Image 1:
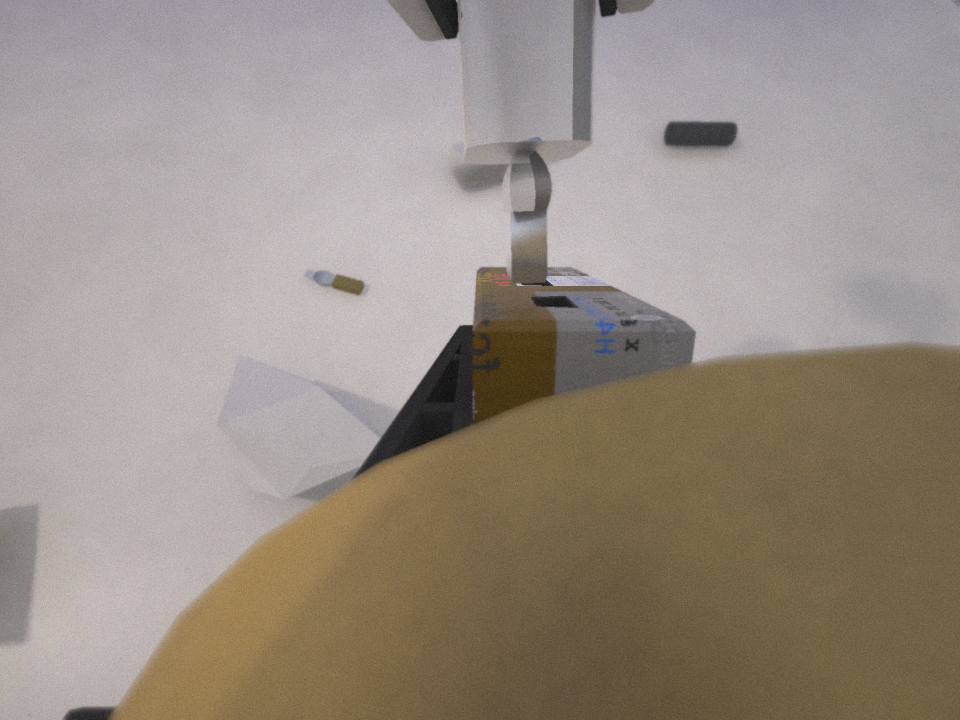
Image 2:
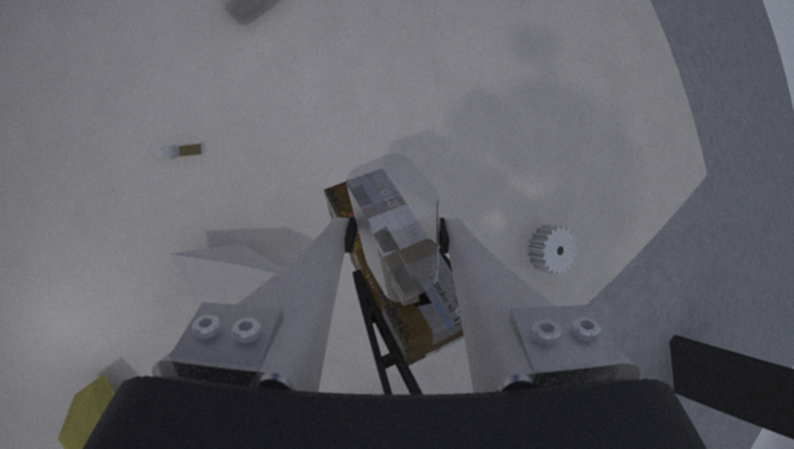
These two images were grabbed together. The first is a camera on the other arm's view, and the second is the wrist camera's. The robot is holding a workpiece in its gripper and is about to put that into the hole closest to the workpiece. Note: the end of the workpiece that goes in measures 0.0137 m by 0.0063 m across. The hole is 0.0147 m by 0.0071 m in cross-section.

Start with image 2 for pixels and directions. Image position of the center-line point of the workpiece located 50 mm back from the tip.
(395, 223)
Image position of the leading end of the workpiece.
(404, 293)
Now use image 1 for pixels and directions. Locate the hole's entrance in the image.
(552, 301)
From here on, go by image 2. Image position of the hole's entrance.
(416, 292)
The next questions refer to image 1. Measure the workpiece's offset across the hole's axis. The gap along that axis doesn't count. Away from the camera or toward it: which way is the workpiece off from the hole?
toward
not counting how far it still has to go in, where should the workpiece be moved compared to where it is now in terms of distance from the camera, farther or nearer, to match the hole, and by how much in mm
farther, 1 mm
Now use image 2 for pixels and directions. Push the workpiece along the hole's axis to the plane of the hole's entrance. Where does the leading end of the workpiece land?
(404, 298)
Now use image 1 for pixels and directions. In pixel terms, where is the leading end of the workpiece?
(525, 279)
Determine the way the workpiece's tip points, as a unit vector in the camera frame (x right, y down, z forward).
[0.04, 0.96, 0.28]
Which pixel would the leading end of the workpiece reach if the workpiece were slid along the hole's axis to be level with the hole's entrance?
(524, 301)
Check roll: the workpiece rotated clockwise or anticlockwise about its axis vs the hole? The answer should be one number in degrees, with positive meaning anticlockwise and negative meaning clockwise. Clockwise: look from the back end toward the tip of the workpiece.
2.0
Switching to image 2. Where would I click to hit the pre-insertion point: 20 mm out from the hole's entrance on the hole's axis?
(416, 269)
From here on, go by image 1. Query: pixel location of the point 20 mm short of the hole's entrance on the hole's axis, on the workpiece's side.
(557, 195)
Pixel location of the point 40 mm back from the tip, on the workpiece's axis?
(521, 46)
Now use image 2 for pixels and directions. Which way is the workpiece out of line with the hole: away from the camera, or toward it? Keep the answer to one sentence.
It is out of line toward the camera.
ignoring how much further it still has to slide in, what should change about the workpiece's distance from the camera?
make it farther
